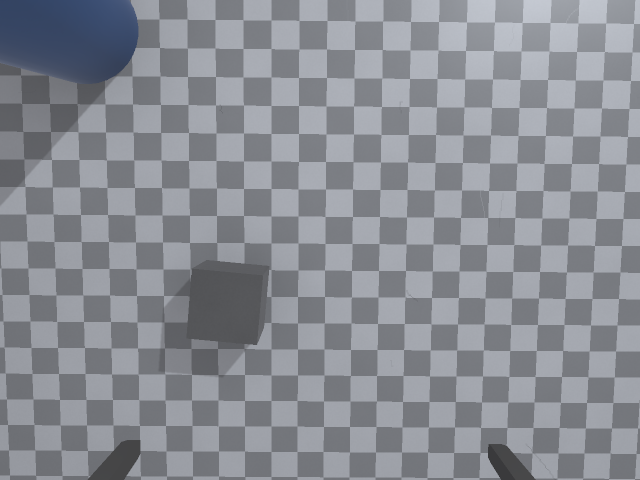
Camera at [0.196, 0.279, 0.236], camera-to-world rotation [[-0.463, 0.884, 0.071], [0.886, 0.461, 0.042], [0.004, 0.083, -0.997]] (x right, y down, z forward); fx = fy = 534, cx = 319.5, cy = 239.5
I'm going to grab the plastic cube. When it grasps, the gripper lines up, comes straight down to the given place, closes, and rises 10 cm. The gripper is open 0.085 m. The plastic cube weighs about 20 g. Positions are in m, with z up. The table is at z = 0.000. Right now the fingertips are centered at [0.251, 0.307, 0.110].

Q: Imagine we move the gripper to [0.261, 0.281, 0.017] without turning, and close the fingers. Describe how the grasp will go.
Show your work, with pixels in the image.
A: Open fingertips: [148, 335] and [351, 337]
Their height above the table: 0.017 m
Way in: clear.
The fingers overlap it by 0.011 m from their tips.
They only catch its edge, so the first finger pushes it aside.
Answer: A finger catches its edge, and pushes it aside.

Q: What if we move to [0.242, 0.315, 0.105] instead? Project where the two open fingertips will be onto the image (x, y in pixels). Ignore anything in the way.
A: [191, 423] and [528, 426]

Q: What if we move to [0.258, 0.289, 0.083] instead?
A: [106, 399] and [395, 402]

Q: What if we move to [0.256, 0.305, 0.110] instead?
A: [126, 460] and [473, 464]

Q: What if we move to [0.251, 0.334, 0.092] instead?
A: [250, 460] and [553, 463]

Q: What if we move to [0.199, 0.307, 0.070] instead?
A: [255, 245] and [527, 248]
